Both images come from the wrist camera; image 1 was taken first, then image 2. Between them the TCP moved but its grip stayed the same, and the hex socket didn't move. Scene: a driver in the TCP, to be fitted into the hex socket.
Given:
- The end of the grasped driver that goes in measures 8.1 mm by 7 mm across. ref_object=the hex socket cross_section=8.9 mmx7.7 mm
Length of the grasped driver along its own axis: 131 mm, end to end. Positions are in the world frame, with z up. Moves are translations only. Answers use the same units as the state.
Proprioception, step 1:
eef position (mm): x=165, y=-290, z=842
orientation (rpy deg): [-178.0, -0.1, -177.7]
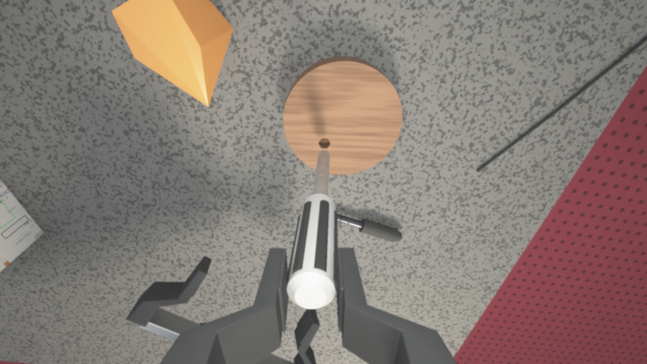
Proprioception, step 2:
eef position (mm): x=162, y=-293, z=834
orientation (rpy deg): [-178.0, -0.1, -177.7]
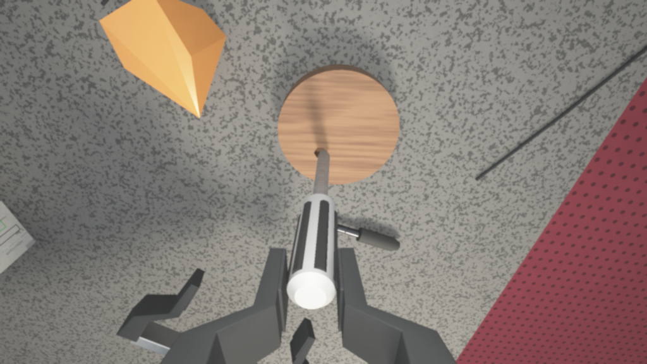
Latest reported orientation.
[-178.0, -0.1, -177.7]

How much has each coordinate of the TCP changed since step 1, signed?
x=-3, y=-3, z=-8

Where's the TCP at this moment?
x=162, y=-293, z=834
